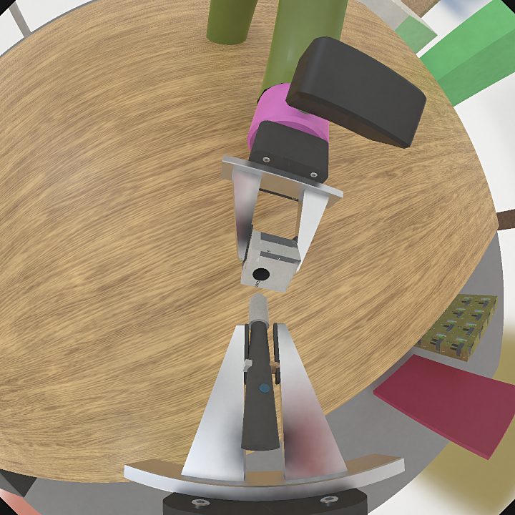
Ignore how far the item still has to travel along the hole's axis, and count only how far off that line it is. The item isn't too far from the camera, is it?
No, it isn't.

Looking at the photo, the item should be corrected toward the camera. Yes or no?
No

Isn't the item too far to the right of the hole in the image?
No

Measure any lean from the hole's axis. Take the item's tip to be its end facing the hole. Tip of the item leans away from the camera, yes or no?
Yes

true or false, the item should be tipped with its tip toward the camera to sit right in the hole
true
